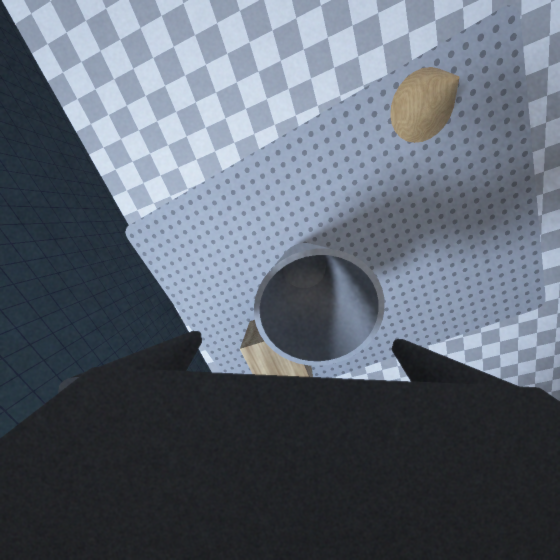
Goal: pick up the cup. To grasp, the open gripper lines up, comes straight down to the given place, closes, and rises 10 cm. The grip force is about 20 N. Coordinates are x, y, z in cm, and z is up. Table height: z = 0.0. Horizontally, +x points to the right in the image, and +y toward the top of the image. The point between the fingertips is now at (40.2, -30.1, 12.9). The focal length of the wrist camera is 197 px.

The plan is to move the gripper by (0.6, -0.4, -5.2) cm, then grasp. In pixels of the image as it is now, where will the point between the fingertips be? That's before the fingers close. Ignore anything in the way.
(300, 304)

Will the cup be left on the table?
No

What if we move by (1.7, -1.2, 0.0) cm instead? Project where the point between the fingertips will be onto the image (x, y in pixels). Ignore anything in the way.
(327, 361)

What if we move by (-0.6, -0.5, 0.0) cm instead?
(283, 349)

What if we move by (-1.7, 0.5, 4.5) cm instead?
(242, 420)

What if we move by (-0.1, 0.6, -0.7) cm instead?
(294, 323)

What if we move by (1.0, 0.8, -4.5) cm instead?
(308, 293)

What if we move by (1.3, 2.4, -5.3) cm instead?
(312, 268)

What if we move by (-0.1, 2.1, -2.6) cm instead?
(293, 285)

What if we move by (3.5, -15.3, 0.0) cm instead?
(337, 516)
